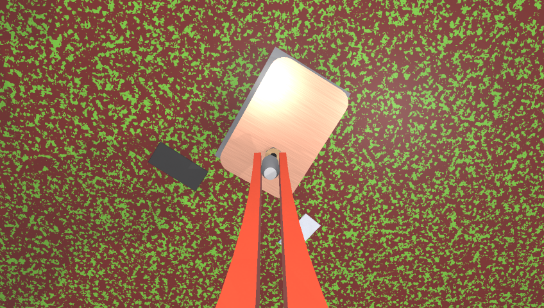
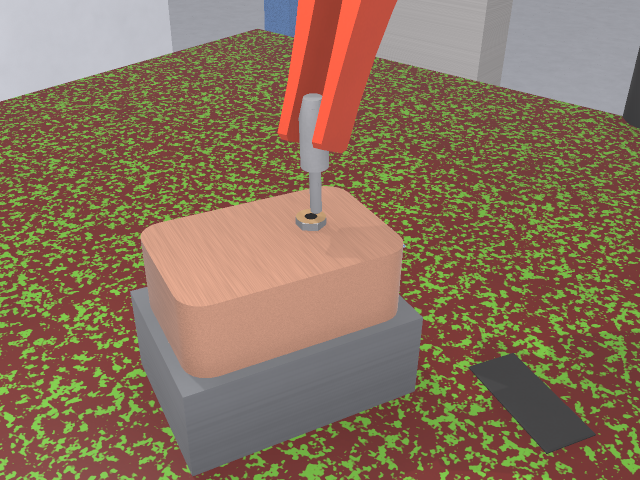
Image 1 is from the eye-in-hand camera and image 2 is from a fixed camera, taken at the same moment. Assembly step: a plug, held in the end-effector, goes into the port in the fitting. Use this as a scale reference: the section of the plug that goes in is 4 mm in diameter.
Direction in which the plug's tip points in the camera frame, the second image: [0.02, 0.82, 0.57]
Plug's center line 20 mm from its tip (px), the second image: (314, 160)
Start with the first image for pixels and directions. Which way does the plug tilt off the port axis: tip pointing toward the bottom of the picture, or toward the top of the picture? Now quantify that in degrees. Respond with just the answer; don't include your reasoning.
Down, 4 degrees
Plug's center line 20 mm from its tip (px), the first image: (270, 164)
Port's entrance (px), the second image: (310, 216)
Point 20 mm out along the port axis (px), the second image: (311, 163)
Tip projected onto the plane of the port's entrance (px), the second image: (316, 217)
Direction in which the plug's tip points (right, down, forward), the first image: [-0.01, -0.17, 0.99]
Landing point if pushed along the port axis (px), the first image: (270, 156)
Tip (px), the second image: (316, 211)
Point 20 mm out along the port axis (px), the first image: (273, 165)
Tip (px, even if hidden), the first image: (270, 157)
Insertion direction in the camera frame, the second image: [-0.01, 0.85, 0.52]
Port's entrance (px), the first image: (273, 156)
